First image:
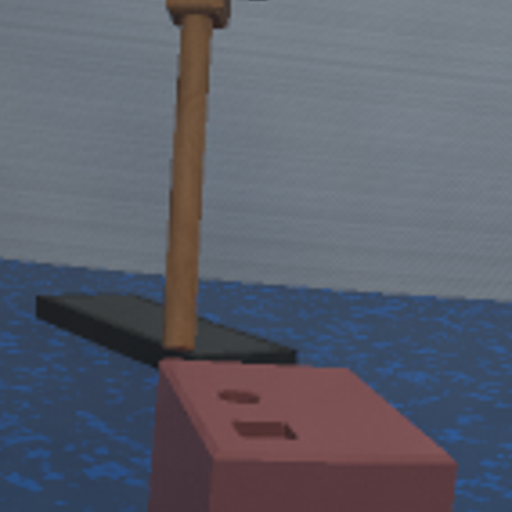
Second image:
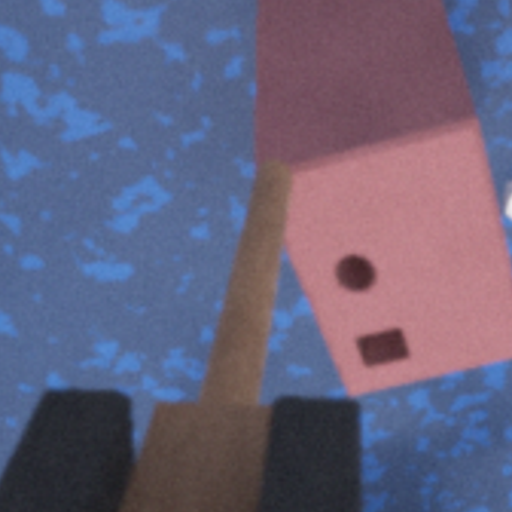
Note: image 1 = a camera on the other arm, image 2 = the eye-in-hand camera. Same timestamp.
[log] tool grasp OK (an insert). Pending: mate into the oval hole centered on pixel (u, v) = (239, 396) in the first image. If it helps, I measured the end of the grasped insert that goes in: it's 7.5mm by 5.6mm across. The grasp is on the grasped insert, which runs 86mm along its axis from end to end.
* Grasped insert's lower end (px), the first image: [178, 349]
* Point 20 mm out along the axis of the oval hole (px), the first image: [251, 270]
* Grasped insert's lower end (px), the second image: [273, 181]
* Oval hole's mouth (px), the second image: [355, 275]
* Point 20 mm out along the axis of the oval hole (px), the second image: [365, 372]
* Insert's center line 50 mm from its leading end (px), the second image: [232, 383]
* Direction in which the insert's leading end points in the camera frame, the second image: [0.00, -0.36, 0.93]
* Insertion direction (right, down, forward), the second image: [-0.07, -0.60, 0.80]
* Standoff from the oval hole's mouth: 1.5 mm
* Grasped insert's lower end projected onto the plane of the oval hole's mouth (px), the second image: [273, 175]
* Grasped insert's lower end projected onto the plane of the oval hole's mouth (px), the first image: [177, 358]
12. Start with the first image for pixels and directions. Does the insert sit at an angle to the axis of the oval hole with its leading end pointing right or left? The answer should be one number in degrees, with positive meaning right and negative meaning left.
3
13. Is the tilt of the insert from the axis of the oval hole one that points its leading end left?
No
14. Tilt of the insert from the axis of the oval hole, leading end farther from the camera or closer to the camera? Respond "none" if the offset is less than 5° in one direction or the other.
Closer
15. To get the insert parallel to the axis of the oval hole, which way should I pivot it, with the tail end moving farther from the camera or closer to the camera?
Closer
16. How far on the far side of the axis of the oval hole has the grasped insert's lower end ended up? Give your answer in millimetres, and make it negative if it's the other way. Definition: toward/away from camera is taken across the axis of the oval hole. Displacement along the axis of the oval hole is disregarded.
22.3
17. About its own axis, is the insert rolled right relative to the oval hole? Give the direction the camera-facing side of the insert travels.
No
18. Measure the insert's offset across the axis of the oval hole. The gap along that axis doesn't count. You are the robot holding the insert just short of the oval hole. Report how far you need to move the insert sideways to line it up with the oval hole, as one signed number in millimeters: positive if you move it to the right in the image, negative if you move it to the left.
+10.5 mm
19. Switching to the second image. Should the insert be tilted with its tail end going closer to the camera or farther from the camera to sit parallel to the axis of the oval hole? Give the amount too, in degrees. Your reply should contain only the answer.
Farther, 16°
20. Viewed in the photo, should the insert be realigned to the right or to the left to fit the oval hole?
Right
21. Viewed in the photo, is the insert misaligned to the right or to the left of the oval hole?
Left
